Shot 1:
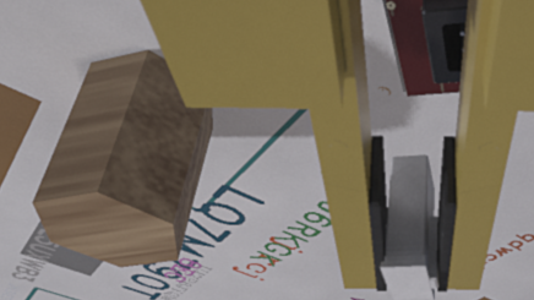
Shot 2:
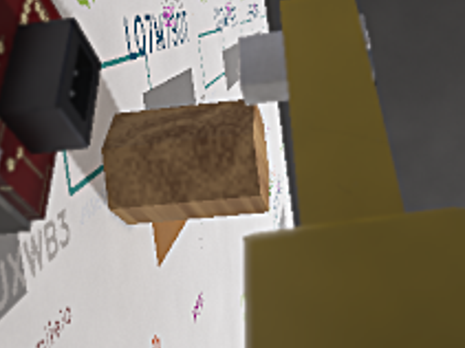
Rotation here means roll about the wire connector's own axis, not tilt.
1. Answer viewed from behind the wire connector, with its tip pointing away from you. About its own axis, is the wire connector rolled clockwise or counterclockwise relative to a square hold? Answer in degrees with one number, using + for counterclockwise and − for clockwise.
8
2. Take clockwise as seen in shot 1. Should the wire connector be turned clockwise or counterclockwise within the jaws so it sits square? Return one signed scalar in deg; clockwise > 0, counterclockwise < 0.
8
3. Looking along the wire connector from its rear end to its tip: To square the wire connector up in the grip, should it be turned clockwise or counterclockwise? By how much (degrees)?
clockwise, 8 degrees
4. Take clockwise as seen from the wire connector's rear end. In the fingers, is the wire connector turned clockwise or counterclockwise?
counterclockwise
